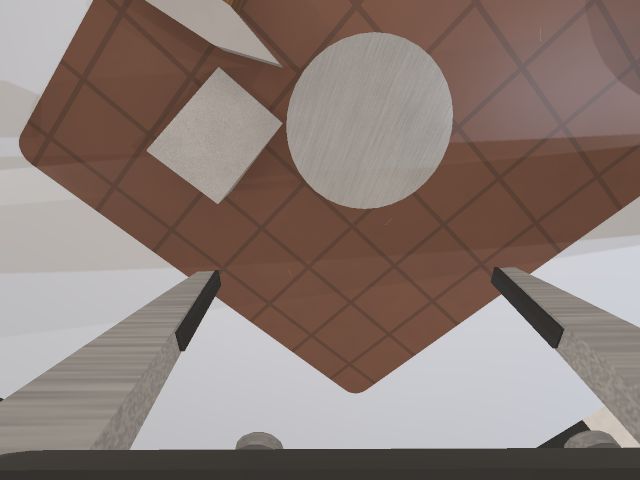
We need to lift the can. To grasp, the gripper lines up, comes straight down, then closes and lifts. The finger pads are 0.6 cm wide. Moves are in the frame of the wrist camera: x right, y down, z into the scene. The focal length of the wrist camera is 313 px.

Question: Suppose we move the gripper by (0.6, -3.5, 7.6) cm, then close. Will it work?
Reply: No.

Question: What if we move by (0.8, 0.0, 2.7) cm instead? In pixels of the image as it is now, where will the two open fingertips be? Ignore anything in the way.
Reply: (261, 269) and (475, 267)

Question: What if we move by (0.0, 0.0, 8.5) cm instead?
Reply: (265, 260) and (413, 258)
